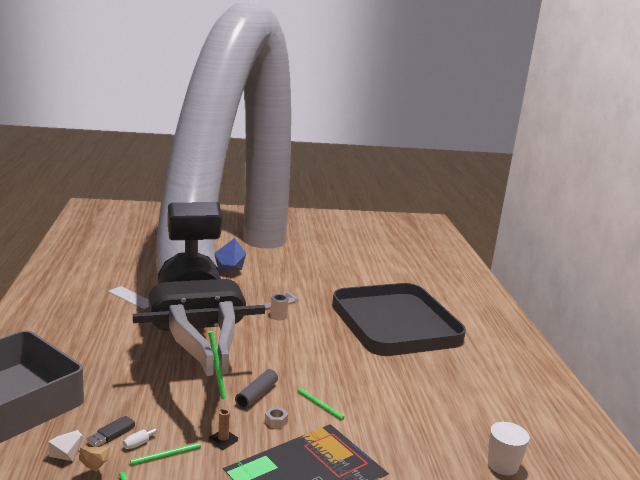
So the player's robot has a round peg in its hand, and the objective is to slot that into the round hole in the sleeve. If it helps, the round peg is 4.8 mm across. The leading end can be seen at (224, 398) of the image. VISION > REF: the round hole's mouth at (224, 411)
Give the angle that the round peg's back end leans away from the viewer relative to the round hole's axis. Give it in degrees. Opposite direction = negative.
18
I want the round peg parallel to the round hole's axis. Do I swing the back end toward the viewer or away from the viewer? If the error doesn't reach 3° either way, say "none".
toward
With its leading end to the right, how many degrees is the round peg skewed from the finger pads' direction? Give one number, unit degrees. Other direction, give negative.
9
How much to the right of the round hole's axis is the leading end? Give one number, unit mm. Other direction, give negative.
-1.0
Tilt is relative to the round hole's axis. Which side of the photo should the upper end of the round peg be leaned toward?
The right.
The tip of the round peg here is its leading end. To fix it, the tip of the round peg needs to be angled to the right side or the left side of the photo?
It needs to be angled to the left side.
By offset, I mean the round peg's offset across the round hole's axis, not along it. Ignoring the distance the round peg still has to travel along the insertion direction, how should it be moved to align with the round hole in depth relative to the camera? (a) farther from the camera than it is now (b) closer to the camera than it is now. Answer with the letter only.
b
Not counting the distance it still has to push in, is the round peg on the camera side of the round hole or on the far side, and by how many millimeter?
On the far side, 4.3 mm.
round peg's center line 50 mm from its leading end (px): (213, 344)
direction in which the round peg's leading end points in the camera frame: [0.18, 0.98, 0.08]
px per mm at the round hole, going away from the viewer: 0.7
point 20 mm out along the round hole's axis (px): (225, 392)
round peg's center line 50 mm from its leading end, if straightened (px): (226, 349)
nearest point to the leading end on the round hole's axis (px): (225, 401)
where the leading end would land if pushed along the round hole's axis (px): (223, 408)
